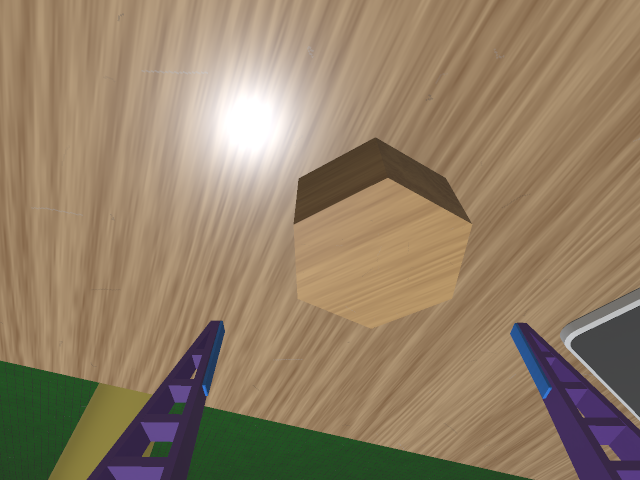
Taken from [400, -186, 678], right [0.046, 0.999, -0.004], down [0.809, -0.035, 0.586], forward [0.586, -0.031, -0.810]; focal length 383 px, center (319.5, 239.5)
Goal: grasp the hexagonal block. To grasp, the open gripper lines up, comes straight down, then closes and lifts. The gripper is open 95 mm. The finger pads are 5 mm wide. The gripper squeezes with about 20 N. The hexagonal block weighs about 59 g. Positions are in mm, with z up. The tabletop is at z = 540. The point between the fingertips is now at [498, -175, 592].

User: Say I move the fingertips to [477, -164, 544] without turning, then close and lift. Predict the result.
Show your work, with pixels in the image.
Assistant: Open fingertips: [267, 197] and [505, 199]
Their height above the table: 4 mm
Way in: clear.
The fingers overlap it by 29 mm from their tips.
Width at the pads: 58 mm
Once gripped, the pads press on it head-on.
Weight: about 59 g
Center of mass: [373, 237], 10 mm horizontally from the middle of where it's gripped
The pads can hold that.
Answer: It's held firmly, and lifts cleanly.
